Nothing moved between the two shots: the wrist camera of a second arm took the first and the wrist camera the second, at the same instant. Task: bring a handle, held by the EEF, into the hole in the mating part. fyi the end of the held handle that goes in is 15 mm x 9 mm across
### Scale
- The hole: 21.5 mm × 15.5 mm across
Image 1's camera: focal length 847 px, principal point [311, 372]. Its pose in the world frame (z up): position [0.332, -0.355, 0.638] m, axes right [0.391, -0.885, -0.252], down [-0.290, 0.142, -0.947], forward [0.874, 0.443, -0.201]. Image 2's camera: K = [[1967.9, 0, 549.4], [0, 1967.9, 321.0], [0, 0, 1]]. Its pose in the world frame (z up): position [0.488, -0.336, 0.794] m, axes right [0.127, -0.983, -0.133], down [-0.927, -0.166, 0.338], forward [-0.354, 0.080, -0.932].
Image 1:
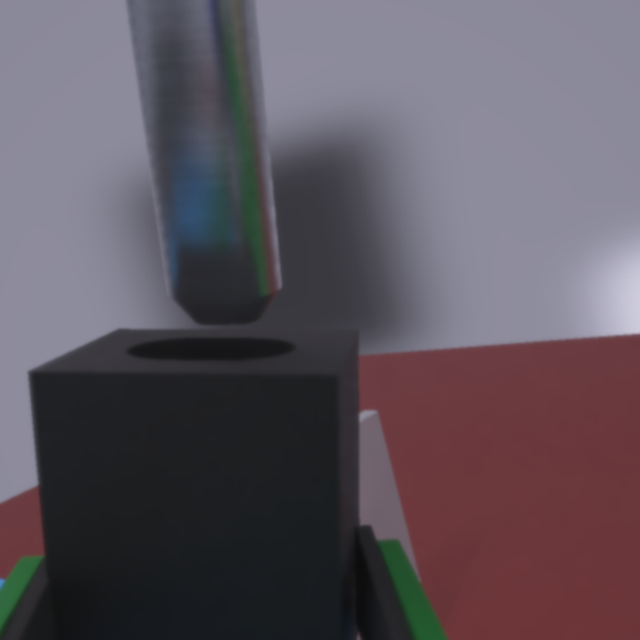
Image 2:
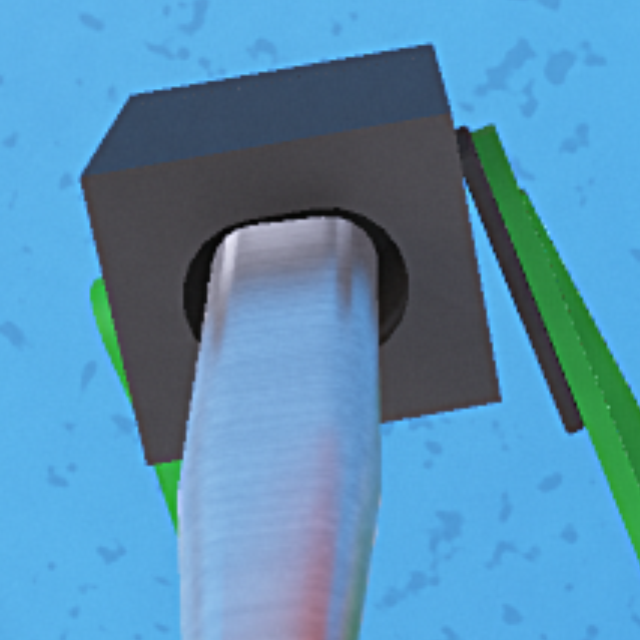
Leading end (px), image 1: [227, 318]
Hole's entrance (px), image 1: [211, 348]
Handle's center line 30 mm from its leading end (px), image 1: [199, 76]
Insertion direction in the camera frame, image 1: [0.02, 0.98, 0.21]
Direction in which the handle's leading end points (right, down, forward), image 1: [0.07, 0.92, 0.38]
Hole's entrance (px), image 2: [296, 292]
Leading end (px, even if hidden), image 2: [296, 247]
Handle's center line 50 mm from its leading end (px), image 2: [277, 543]
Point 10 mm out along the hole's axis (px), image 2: [293, 322]
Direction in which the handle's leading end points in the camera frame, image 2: [-0.09, -0.45, 0.89]
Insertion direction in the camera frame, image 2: [-0.10, -0.28, 0.95]
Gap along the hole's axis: 3.1 mm
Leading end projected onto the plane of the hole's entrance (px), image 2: [297, 239]
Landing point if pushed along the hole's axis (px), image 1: [228, 341]

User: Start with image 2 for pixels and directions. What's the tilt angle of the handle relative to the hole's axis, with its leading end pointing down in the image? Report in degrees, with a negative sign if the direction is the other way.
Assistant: -10.4

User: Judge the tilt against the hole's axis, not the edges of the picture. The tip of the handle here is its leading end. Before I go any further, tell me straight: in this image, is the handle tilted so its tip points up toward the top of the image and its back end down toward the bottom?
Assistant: Yes

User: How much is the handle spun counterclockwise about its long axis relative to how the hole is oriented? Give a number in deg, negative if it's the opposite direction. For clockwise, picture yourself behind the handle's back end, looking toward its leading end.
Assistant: -2.7

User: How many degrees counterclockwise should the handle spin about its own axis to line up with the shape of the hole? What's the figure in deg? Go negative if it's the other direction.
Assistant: 2.7

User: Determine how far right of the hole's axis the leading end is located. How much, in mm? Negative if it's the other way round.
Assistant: 0.2

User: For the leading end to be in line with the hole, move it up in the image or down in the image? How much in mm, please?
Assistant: Down, 5.2 mm

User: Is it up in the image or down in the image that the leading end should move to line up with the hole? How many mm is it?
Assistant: Down, 5.2 mm

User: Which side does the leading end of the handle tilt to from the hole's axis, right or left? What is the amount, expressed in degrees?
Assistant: Right, 0.4 deg

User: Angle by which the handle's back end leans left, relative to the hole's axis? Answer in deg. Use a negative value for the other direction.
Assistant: 0.4
